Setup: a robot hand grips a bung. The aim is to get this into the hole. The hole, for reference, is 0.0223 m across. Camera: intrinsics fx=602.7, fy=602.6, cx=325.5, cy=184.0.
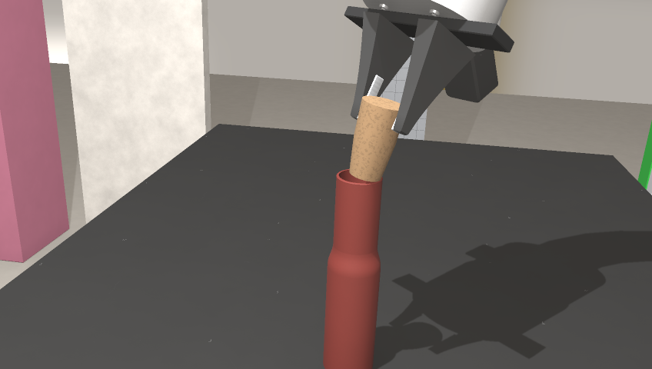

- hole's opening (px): [359, 175]
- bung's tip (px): [365, 175]
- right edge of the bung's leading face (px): [380, 178]
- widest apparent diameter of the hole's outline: 42 px
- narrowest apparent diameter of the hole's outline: 14 px
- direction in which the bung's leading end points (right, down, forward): [-0.22, 0.91, 0.36]
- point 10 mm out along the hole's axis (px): [360, 158]
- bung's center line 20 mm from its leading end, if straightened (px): [367, 138]
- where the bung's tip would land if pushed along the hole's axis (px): [364, 178]
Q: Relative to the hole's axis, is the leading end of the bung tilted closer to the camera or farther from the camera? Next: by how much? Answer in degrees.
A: 0°
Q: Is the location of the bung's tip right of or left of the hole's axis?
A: right
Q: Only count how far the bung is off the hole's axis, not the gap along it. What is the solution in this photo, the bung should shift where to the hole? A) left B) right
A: A
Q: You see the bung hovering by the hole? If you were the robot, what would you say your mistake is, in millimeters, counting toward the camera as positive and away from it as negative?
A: +3.0 mm
